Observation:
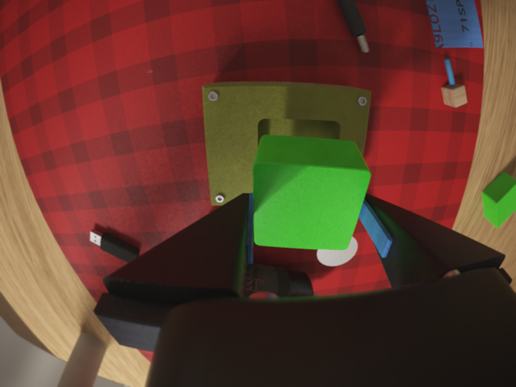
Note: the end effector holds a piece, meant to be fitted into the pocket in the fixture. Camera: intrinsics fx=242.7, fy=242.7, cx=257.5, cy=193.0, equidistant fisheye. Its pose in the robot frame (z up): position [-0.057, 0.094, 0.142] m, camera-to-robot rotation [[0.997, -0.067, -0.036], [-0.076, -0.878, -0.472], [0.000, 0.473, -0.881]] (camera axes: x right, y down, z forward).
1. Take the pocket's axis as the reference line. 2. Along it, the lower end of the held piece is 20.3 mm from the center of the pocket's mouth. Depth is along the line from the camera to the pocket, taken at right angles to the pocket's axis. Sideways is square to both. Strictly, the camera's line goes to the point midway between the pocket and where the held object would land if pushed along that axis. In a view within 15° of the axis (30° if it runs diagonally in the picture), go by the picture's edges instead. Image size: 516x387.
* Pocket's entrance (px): [298, 159]
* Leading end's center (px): [305, 178]
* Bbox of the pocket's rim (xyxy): [257, 118, 341, 194]
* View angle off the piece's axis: 33°
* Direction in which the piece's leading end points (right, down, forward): [0.12, -0.59, 0.80]
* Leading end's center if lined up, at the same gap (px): [305, 176]
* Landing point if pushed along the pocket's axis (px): [298, 161]

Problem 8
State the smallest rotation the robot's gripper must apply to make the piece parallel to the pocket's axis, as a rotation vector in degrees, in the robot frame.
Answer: [-8, 8, 0]

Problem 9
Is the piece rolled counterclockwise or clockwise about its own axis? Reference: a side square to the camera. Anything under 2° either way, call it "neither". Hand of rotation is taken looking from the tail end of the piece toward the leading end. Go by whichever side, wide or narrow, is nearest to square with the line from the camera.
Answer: Clockwise

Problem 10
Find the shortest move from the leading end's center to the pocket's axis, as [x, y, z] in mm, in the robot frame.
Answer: [0.2, 1.1, 0.0]

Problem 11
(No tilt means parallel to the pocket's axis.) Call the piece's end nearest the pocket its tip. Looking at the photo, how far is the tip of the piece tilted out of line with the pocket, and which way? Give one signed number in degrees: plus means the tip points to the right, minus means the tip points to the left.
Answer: 10°

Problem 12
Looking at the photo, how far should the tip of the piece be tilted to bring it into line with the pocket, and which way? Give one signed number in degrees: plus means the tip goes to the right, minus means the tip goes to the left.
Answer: -10°

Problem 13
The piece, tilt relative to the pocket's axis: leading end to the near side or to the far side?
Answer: Near side

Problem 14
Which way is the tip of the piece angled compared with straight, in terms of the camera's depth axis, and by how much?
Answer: Toward the camera, 4°

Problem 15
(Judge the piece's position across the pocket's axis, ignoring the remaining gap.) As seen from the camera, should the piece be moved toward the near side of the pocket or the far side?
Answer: near
